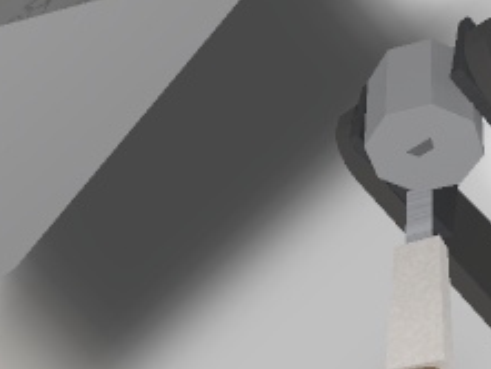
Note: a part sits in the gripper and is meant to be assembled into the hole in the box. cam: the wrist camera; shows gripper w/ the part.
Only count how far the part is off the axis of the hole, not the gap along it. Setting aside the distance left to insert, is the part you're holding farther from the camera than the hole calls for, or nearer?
Farther

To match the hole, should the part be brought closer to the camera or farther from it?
Closer

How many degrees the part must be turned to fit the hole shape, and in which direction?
17° counterclockwise

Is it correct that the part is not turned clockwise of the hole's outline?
No
